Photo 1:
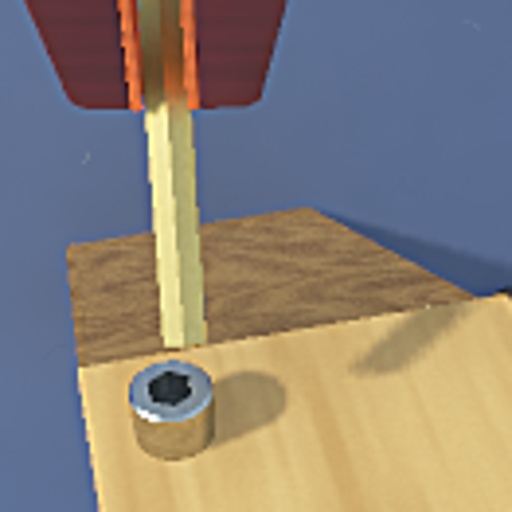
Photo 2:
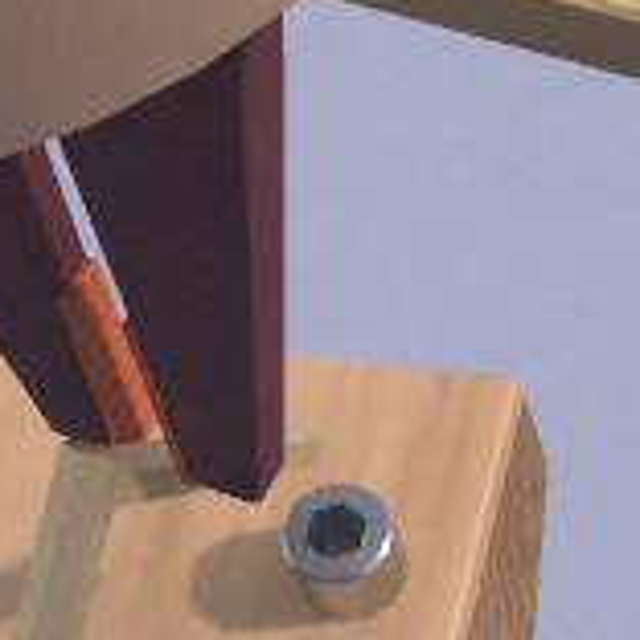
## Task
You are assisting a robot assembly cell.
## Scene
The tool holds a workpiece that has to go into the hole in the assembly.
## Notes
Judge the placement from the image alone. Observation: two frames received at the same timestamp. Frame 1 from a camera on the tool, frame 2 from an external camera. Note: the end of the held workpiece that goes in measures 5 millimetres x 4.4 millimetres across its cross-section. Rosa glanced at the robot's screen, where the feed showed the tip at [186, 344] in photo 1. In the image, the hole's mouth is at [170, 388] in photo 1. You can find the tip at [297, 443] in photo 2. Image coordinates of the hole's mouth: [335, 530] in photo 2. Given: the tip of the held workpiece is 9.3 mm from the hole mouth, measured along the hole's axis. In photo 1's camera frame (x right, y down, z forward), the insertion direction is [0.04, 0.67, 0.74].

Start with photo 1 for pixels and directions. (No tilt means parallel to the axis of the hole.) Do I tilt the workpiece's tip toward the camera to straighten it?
No.
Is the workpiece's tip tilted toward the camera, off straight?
Yes.
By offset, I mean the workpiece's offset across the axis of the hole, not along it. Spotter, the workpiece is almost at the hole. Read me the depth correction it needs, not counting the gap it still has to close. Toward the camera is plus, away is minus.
-3 mm
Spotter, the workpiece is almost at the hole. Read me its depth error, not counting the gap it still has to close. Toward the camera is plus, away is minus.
+3 mm
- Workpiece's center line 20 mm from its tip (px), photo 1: [172, 150]
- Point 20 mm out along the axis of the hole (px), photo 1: [154, 252]
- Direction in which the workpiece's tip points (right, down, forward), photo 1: [0.06, 0.97, 0.23]
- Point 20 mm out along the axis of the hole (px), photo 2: [282, 410]
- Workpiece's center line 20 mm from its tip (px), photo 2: [195, 462]
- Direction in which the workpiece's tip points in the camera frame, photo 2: [0.45, 0.11, 0.88]
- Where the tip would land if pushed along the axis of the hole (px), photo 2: [321, 497]
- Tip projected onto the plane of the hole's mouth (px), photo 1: [191, 403]
